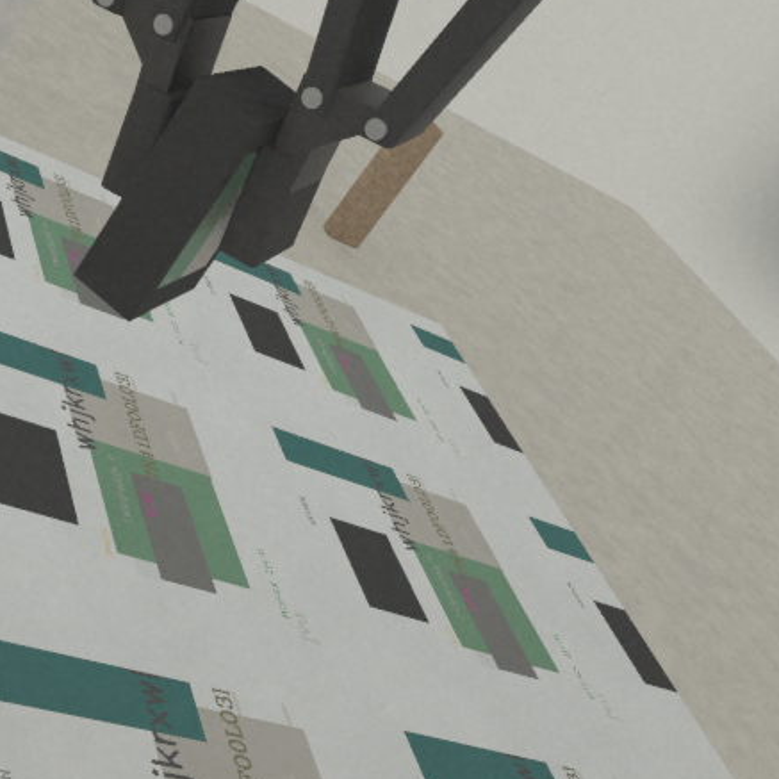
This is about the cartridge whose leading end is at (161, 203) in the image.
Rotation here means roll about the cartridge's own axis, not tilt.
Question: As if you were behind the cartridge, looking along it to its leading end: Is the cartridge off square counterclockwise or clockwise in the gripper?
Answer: Counterclockwise
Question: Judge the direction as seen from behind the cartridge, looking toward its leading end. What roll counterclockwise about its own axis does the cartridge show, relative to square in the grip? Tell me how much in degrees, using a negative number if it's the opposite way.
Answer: 11
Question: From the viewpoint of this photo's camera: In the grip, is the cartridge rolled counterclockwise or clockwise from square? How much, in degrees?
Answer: 11° clockwise
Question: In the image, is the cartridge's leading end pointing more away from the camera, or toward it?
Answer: Toward
